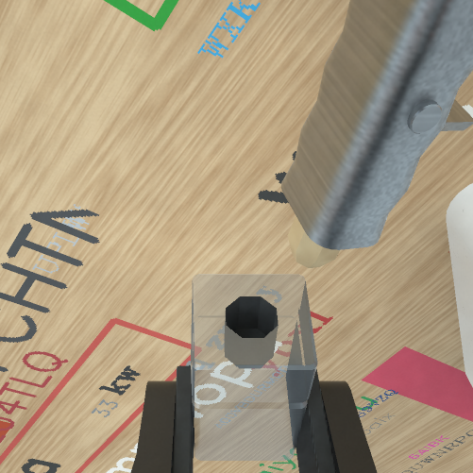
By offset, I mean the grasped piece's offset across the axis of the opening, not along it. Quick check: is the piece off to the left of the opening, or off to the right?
It's off to the right.
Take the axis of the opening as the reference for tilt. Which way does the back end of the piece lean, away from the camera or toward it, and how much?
Away from the camera, 3 degrees.
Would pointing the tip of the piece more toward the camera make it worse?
Yes
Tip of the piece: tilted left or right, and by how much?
Left by 10°
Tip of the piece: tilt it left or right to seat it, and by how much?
Right by 10°
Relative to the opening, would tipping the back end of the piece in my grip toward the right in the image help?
No
